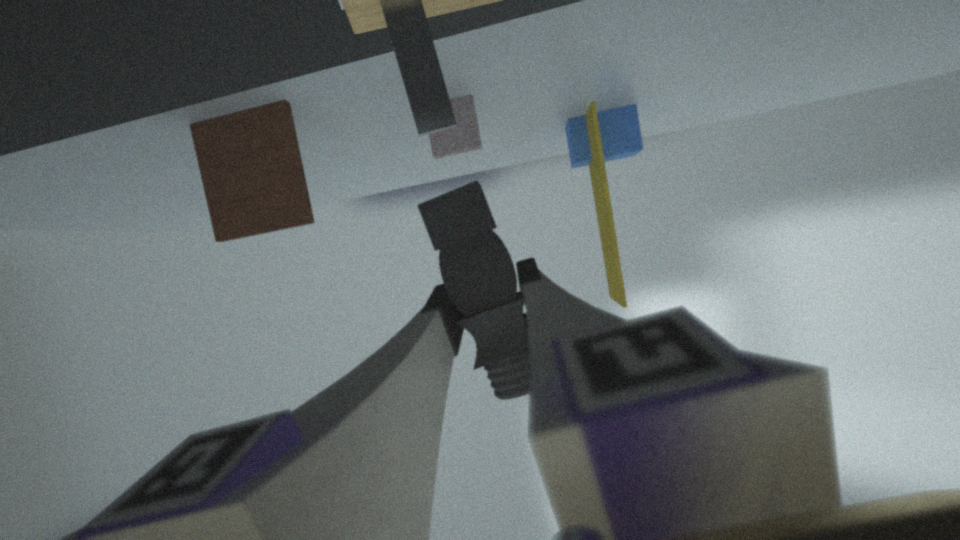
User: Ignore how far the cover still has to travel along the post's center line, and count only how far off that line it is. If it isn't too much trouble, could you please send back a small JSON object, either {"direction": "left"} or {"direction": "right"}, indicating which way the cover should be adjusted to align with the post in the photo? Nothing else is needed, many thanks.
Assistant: {"direction": "right"}
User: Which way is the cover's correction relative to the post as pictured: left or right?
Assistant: Right
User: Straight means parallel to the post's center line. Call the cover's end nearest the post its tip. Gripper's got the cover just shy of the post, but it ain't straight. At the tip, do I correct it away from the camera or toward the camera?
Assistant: Toward
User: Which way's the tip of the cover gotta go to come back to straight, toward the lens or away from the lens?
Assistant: Toward
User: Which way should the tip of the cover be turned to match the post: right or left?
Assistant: Right
